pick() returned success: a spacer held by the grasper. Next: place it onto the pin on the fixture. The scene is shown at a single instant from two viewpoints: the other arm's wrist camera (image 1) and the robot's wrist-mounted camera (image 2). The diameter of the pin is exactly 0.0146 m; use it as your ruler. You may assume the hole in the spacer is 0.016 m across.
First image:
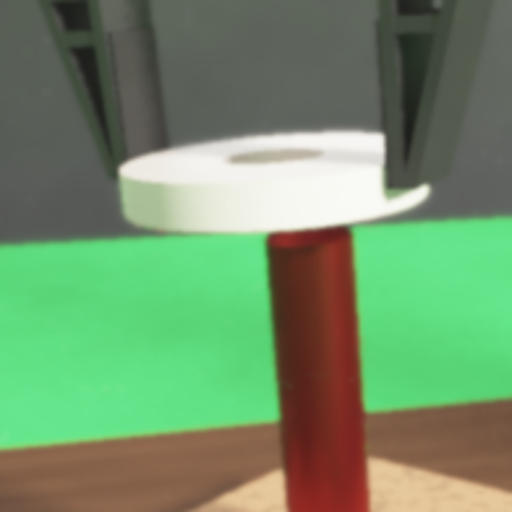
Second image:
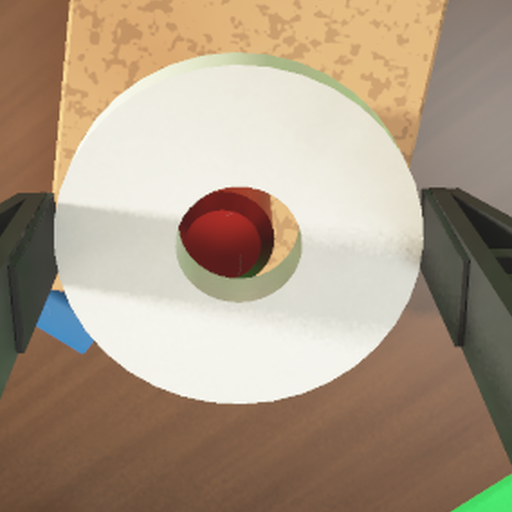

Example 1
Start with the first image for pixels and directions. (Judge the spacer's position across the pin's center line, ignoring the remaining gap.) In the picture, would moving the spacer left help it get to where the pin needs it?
No
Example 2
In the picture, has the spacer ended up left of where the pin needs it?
Yes
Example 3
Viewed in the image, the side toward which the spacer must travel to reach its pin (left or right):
Right
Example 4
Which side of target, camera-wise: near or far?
Near.
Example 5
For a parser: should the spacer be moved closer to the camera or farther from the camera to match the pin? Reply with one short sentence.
It should be moved farther from the camera.
